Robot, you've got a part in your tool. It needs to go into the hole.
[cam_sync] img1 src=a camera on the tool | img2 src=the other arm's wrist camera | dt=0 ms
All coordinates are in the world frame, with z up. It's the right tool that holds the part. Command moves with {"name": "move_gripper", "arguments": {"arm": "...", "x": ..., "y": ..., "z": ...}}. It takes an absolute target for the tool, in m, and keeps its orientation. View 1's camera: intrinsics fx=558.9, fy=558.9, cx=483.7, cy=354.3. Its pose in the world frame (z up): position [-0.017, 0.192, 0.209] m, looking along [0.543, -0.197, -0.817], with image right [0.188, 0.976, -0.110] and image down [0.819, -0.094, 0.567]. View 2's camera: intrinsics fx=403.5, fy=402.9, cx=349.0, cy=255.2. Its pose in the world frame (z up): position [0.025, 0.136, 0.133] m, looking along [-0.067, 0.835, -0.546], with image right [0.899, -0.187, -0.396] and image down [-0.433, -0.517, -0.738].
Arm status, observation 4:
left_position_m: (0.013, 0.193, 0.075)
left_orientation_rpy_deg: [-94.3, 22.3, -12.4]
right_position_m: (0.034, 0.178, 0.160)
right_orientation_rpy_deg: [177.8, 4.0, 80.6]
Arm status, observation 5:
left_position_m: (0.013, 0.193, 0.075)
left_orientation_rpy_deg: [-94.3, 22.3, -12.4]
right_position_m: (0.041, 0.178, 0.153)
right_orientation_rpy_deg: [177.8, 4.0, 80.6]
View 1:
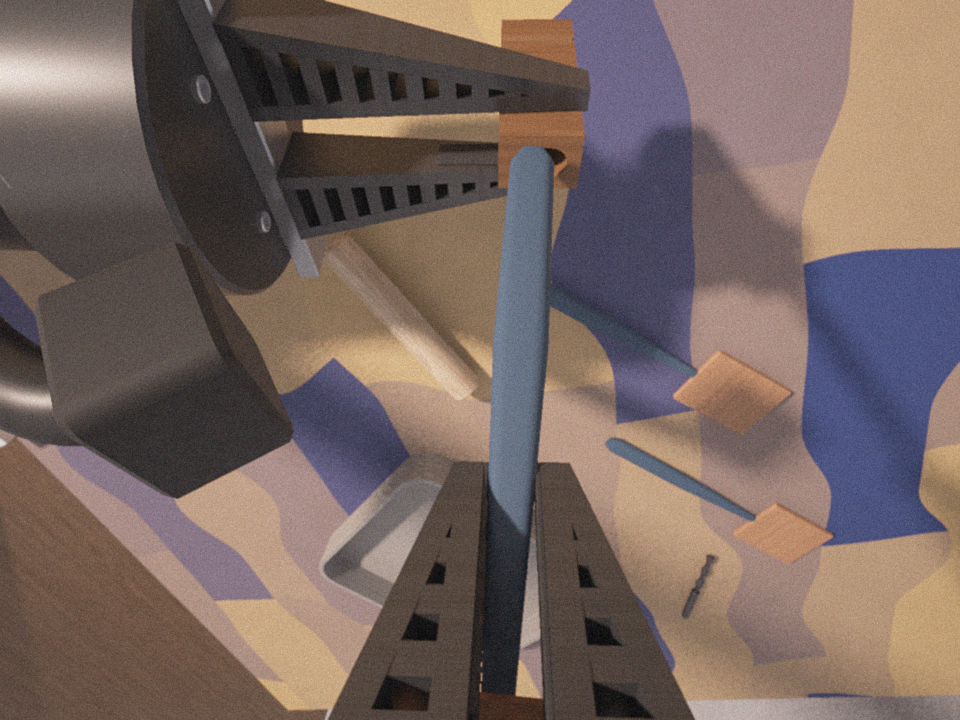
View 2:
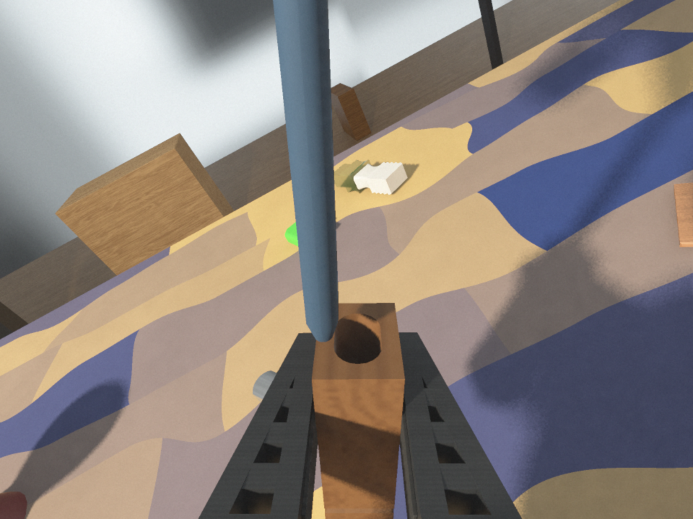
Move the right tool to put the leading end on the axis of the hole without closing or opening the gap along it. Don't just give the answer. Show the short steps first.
Now at (0.041, 0.178, 0.153)
Move by (0.005, 0.001, -0.002)
x: 0.041 + 0.005 = 0.046
y: 0.178 + 0.001 = 0.179
z: 0.153 - 0.002 = 0.151
=> {"name": "move_gripper", "arguments": {"arm": "right", "x": 0.046, "y": 0.179, "z": 0.151}}
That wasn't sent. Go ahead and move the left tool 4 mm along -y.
{"name": "move_gripper", "arguments": {"arm": "left", "x": 0.013, "y": 0.189, "z": 0.075}}
